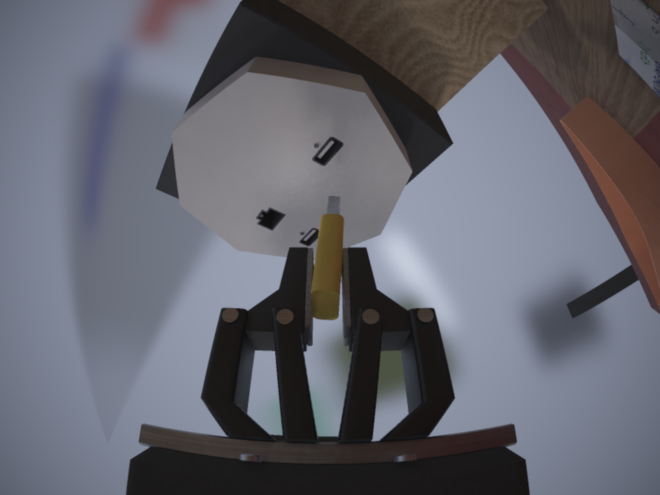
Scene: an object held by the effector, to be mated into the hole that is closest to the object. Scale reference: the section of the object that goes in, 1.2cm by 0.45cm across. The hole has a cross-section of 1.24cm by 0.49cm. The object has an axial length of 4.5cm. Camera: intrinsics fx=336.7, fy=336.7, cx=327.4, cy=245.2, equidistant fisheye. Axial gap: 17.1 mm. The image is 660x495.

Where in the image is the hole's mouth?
x=327, y=151

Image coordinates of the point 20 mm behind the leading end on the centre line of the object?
x=330, y=244

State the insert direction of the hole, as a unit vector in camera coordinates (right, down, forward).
[0.01, -0.77, 0.63]

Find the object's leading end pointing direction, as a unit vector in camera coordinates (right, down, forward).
[0.07, -0.70, 0.71]

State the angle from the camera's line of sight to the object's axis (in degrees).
39

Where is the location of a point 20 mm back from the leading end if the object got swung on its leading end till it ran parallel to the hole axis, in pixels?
x=334, y=248

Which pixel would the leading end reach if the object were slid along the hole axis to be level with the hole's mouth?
x=333, y=179

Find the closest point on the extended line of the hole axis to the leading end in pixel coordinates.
x=327, y=179

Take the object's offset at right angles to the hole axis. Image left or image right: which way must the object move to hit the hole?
Image left

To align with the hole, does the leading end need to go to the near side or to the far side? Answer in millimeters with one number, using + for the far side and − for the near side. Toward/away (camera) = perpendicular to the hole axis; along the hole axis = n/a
-14.5

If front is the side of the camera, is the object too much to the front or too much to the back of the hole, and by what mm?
Too much to the back, 14.5 mm.

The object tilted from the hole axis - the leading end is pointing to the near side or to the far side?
far side

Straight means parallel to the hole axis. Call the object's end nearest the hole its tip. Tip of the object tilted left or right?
Right

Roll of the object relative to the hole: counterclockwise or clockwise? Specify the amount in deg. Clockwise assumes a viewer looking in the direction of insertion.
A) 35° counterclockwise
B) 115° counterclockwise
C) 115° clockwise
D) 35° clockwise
A
